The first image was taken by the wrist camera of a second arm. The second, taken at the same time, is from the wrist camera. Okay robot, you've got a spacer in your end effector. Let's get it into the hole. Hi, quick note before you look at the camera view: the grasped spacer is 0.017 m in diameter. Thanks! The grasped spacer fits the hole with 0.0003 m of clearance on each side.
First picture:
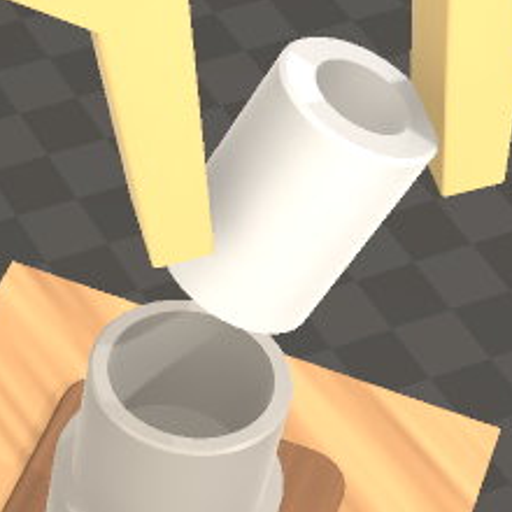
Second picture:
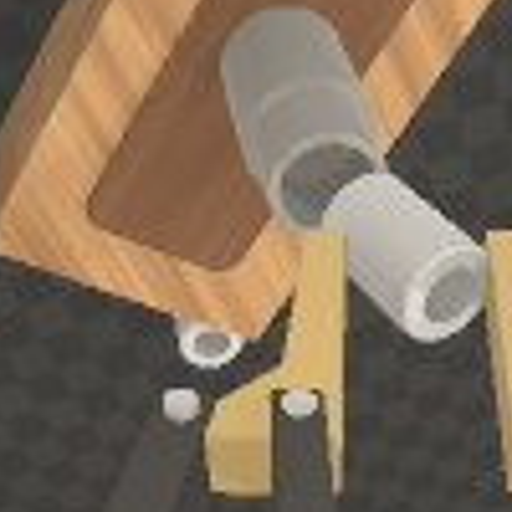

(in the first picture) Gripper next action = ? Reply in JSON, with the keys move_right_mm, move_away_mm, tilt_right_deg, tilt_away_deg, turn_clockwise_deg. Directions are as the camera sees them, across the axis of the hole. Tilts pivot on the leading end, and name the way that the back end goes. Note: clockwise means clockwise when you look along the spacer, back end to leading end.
{"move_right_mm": -2.1, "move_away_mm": -3.1, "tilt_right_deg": -18, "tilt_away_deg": -8, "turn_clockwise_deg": 0}
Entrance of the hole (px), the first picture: (190, 372)
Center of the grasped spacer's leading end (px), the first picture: (236, 269)
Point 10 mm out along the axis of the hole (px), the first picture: (205, 308)
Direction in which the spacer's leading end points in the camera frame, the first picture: [-0.36, 0.60, 0.71]
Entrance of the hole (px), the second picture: (328, 187)
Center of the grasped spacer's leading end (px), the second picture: (363, 218)
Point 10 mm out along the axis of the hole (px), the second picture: (341, 220)
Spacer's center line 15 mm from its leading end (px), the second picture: (417, 266)
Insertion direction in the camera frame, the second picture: [-0.23, -0.58, 0.78]
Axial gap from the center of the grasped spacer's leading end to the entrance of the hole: 13.2 mm
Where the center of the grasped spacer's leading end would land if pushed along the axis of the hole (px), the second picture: (346, 176)
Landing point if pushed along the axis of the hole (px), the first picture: (215, 356)
